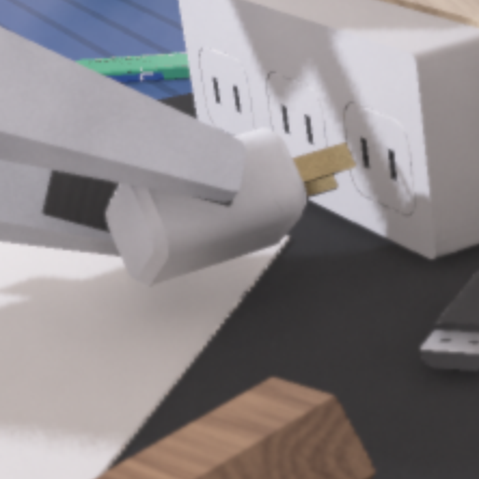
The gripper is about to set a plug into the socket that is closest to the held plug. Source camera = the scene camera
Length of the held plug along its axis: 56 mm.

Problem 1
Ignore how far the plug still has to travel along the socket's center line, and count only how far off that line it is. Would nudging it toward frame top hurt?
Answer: Yes
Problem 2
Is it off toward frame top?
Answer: Yes
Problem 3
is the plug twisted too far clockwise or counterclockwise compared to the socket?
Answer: counterclockwise
